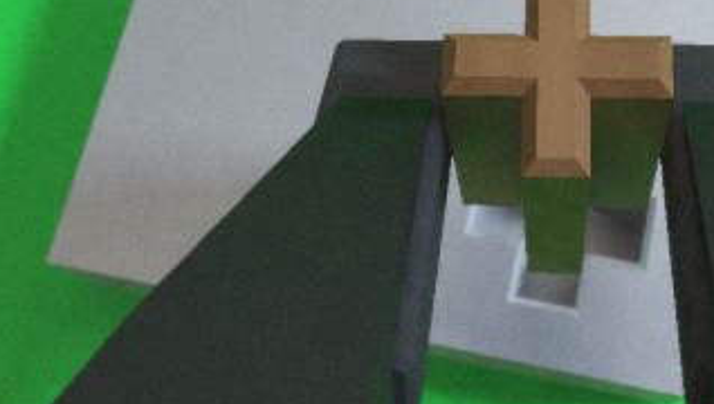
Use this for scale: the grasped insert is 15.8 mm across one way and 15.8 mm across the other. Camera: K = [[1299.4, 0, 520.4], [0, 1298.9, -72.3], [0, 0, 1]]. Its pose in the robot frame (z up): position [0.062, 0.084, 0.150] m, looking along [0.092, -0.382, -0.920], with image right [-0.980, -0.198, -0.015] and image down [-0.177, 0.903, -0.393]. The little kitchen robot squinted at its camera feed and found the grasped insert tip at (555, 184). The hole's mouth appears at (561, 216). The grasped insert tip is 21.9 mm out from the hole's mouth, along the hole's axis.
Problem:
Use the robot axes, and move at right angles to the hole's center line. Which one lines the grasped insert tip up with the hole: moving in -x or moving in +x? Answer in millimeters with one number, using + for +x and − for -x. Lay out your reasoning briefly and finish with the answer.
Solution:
Move right ≈ 0.8 mm, along [-0.98, -0.20, 0.00]
Move down in the image ≈ -1.4 mm, along [-0.20, 0.98, 0.00]
x: 0.8 × -0.98 + -1.4 × -0.2 = -0.5 mm
Answer: -0.5

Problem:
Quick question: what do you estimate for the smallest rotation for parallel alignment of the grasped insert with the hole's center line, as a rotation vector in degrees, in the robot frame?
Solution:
[-5, -1, 0]

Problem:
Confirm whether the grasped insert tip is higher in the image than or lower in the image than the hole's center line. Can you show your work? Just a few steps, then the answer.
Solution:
Bottom at (555, 184), hole at (561, 216)
Gap along the axis ≈ 21.9 mm
Pushed straight in, it lands at (553, 229)
Its miss has a component of 13.9 px down in the image
Scale that way ≈ 9.85 px/mm
Offset = 13.9 / 9.85 = 1.4 mm
Answer: Lower

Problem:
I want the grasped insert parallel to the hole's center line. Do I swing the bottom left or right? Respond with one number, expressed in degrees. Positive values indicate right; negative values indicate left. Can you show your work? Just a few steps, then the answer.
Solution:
Bottom at (555, 184)
20 mm back along its center line: (556, 102)
If it were straight, that would be at (558, 126)
The difference has a component of 1.3 px left
At about 13.74 px/mm, that's 1.3 / 13.74 = 0.1 mm
Its top leans asin(0.1 / 20) = 0° that way
Answer: 0

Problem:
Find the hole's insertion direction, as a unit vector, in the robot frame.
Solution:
[0.00, 0.00, -1.00]

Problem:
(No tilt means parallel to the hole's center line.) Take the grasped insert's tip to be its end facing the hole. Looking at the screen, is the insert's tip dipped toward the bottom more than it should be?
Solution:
Yes

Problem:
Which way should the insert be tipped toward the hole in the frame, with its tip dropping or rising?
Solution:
rising

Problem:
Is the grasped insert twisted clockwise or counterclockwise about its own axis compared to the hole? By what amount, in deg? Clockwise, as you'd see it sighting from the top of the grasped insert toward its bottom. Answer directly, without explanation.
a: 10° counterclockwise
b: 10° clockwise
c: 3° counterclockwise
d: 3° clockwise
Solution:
a

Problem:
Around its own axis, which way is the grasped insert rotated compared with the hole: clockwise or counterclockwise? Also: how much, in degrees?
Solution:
10° counterclockwise

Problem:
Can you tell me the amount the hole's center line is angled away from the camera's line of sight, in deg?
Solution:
11

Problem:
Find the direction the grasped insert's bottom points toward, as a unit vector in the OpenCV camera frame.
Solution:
[0.02, 0.47, 0.88]
